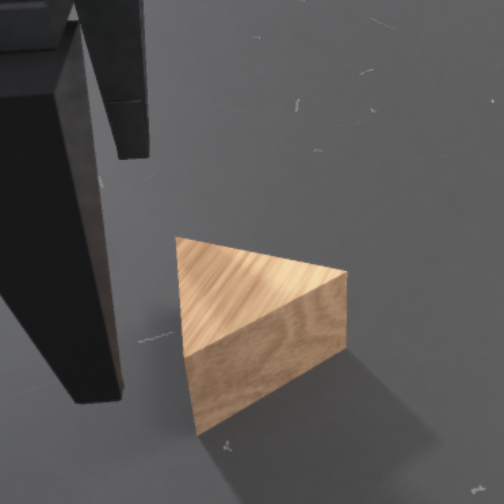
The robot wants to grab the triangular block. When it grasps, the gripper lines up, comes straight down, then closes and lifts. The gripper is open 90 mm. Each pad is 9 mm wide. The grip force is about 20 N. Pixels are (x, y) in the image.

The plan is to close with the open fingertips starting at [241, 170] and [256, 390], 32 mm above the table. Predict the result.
A finger catches its edge, and pushes it aside.
